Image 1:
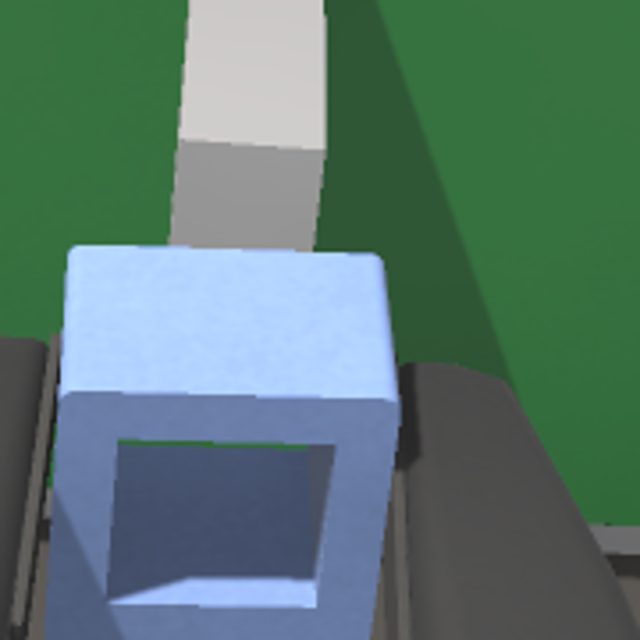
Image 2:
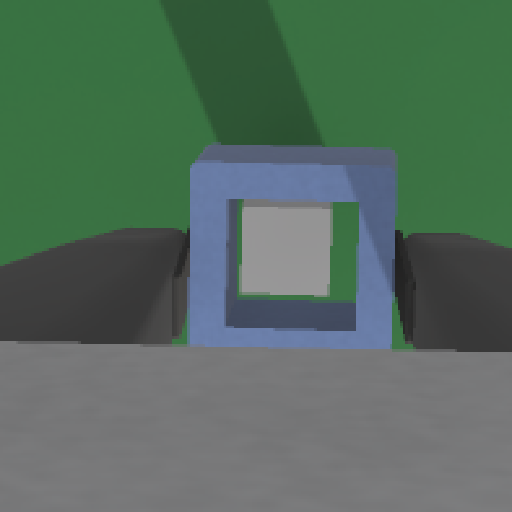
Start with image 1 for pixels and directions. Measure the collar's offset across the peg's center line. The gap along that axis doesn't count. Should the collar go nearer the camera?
Yes

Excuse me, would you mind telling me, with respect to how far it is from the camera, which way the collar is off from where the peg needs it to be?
Too far from the camera

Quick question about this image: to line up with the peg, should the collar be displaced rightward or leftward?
It should be displaced rightward.

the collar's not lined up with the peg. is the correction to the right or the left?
to the right

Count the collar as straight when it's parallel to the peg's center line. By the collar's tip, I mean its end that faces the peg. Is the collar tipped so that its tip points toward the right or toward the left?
Its tip points toward the left.

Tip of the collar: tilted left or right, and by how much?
Left by 3°

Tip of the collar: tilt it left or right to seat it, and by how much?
Right by 3°
